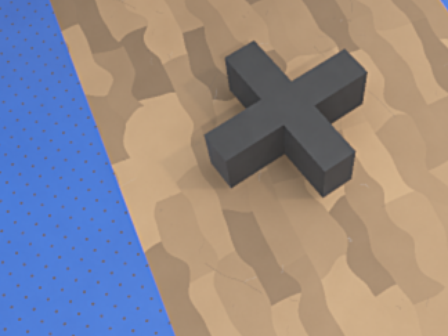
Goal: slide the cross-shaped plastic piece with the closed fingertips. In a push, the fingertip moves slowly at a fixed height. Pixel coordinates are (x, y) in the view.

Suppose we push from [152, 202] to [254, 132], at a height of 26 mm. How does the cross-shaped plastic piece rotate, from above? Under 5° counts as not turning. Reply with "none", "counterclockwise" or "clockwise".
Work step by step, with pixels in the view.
In the view, it goes mostly right.
The center of mass is at [288, 118]. Projected to the push's height, it's at [287, 109].
The push's line passes through the center of mass.
Pushing right, through the center of mass, slides it with almost no turn.
Answer: none
